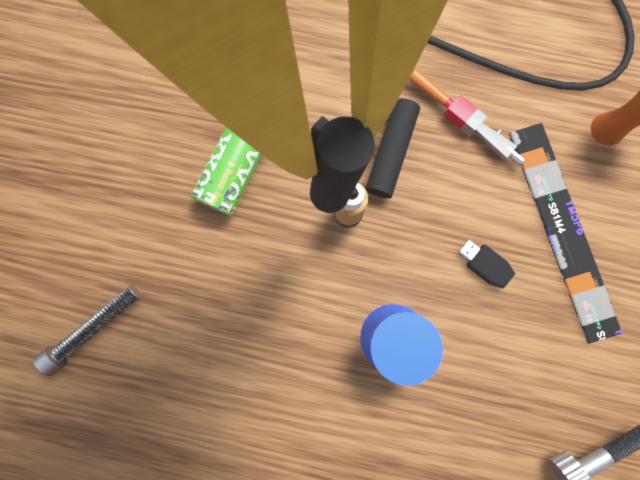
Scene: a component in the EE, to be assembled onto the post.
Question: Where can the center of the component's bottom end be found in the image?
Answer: (329, 193)

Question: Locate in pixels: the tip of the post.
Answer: (353, 189)

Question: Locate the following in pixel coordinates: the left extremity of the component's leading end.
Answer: (309, 193)

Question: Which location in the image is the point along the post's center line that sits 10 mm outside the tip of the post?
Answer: (354, 183)

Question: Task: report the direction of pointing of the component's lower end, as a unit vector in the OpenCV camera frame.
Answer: [-0.06, 0.15, 0.99]

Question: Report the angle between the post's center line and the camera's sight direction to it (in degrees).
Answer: 13.1

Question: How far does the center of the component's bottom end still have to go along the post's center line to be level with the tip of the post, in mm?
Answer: Can't tell exactly when looking along the axis: roughly 4 to 21 mm. A look from the side would help.

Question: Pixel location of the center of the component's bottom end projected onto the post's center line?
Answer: (355, 178)

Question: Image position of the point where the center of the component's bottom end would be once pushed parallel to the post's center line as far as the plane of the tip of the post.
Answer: (329, 203)

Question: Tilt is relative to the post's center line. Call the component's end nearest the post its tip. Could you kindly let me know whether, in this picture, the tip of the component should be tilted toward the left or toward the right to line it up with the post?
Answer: The tip should be tilted toward the right.

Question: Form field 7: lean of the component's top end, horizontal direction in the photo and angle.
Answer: Right, 5.2°

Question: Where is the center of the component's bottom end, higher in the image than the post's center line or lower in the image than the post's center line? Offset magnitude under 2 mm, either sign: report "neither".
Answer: lower

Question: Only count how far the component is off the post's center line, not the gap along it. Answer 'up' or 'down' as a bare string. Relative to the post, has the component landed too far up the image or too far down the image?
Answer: down

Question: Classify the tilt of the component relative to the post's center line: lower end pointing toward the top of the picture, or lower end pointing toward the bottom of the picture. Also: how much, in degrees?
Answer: 2.1° down

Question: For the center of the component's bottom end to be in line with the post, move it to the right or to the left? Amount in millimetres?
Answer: 8.7 mm right

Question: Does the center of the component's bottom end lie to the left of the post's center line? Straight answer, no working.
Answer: yes
